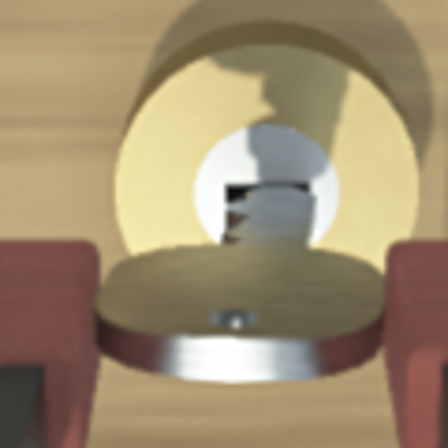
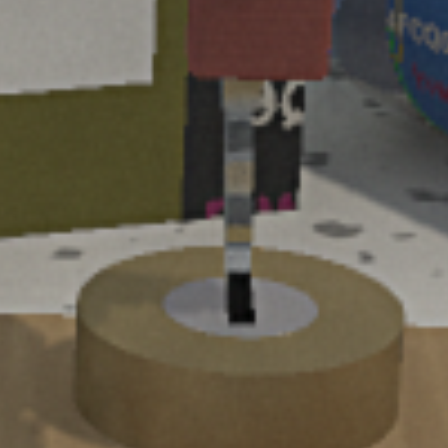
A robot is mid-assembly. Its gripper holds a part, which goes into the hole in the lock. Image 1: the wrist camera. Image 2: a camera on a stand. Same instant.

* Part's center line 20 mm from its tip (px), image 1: (257, 258)
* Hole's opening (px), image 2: (240, 306)
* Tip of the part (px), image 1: (275, 197)
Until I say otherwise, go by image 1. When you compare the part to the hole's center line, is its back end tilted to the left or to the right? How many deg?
6° left
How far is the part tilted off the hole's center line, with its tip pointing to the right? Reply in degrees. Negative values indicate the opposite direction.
6
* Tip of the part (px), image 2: (237, 285)
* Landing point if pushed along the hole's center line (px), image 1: (275, 190)
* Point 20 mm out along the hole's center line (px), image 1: (269, 263)
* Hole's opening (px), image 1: (267, 193)
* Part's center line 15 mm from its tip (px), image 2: (238, 146)
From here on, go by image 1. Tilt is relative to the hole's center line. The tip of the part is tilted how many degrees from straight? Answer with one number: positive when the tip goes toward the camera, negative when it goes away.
-3°
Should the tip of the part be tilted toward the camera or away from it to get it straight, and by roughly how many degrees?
Toward the camera, 3°
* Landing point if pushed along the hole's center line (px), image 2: (236, 303)
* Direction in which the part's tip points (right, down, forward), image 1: [0.10, -0.32, 0.94]
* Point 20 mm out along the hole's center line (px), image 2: (250, 112)
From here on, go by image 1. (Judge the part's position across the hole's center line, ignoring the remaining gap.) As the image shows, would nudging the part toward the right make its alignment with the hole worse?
Yes
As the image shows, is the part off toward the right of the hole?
Yes
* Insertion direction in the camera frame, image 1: [0.00, -0.37, 0.93]
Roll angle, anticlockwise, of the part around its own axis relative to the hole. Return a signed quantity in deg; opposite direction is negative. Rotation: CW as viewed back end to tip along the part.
0
